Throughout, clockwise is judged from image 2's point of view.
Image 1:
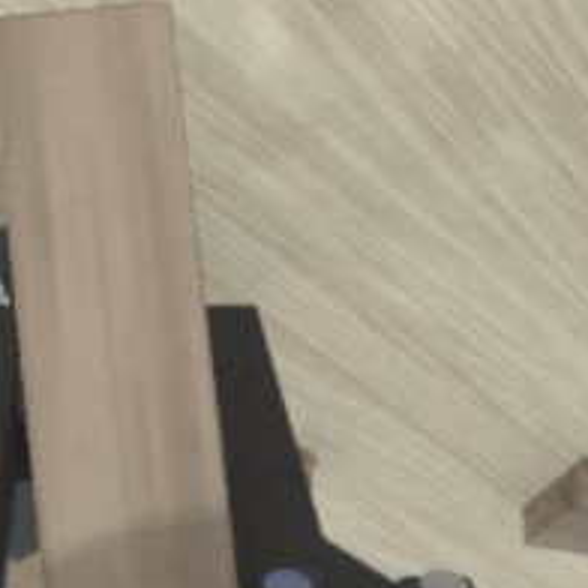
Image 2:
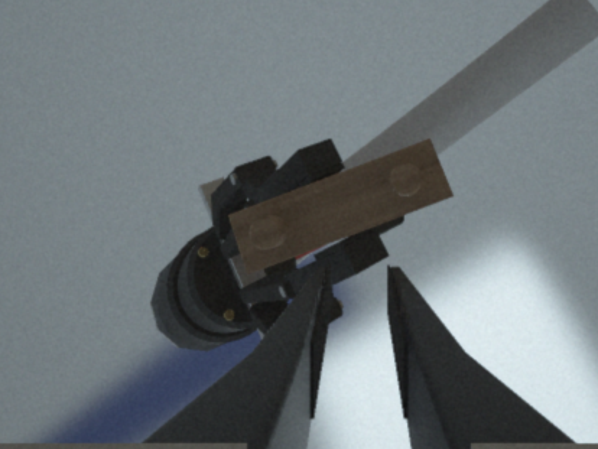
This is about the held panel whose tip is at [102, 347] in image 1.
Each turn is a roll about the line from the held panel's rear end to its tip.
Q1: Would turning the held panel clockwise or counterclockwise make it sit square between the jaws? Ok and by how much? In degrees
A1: Counterclockwise, 6°
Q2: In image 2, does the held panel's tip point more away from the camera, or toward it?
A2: Toward
